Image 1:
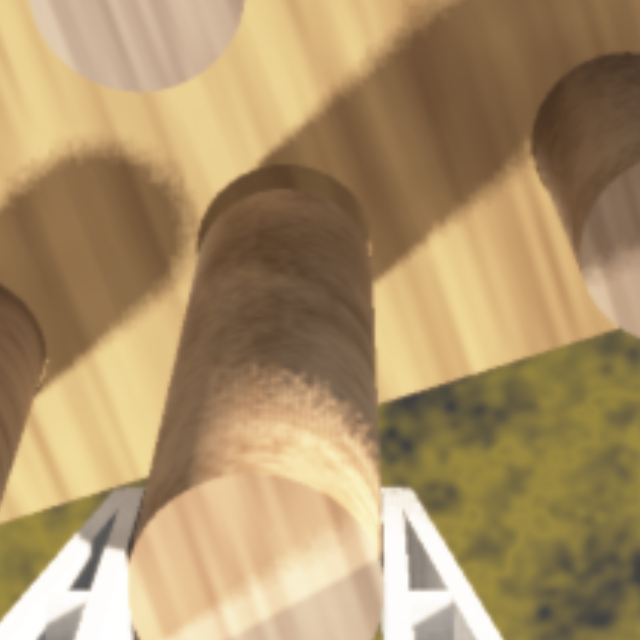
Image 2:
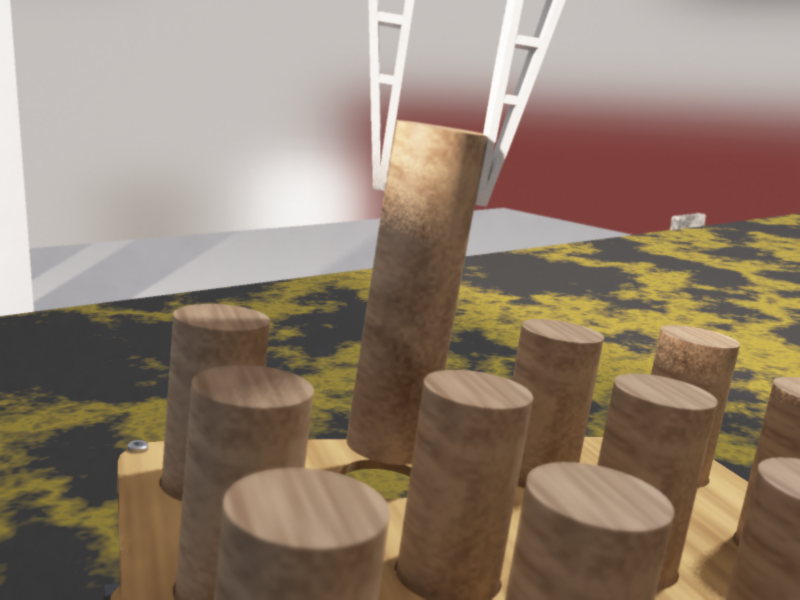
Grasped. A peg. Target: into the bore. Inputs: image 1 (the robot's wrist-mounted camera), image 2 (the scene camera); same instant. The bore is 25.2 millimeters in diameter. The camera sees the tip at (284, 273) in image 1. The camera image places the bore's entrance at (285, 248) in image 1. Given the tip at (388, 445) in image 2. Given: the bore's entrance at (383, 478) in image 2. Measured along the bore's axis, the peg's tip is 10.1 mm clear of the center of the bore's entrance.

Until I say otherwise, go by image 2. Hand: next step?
It's lined up and straight, so slide it straight in.

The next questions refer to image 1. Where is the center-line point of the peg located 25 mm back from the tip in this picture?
(278, 339)

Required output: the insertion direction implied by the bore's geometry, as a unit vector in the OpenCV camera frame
[-0.02, -0.34, 0.94]

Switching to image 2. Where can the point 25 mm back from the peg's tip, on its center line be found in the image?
(402, 363)

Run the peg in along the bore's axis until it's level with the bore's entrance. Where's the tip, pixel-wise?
(383, 477)

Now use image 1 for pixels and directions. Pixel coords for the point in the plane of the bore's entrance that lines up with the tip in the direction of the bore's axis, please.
(285, 249)
